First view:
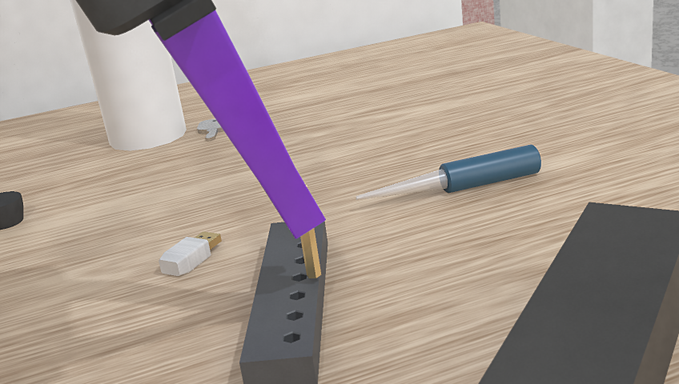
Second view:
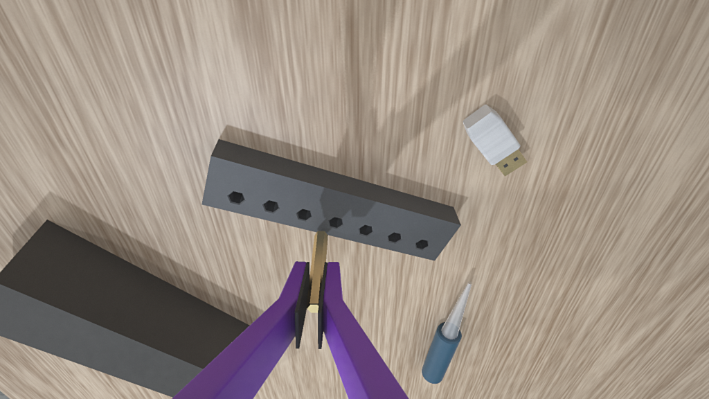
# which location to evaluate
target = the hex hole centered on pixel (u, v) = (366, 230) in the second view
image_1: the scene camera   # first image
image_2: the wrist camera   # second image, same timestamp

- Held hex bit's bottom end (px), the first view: (314, 275)
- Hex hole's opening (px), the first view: (301, 259)
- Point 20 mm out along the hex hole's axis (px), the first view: (295, 221)
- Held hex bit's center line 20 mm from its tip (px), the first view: (307, 235)
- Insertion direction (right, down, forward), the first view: [0.12, 0.91, 0.39]
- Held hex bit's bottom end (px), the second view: (321, 234)
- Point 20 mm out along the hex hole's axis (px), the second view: (369, 260)
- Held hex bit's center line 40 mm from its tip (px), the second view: (315, 301)
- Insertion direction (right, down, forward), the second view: [-0.06, -0.62, 0.79]
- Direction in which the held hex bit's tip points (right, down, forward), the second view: [0.00, -0.60, 0.80]
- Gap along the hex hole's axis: 2.8 mm
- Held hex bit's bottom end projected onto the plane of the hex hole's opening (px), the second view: (321, 230)
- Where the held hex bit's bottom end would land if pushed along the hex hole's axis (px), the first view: (314, 280)
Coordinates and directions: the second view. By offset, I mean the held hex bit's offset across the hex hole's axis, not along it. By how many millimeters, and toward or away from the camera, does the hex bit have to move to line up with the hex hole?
1.6 mm away from the camera.
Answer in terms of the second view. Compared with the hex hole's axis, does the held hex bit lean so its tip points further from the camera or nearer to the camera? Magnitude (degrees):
Further, 1°
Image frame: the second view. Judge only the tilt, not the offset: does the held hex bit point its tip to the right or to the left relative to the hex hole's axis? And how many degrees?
Right, 3°
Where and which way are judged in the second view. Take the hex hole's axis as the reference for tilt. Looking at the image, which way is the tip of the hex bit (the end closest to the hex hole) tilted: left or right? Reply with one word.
right
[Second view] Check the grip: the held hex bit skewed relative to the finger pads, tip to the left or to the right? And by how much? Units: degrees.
0°
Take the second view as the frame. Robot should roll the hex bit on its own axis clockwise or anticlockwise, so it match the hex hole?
clockwise
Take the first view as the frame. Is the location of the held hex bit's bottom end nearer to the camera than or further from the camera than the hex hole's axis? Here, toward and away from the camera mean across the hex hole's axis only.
Nearer
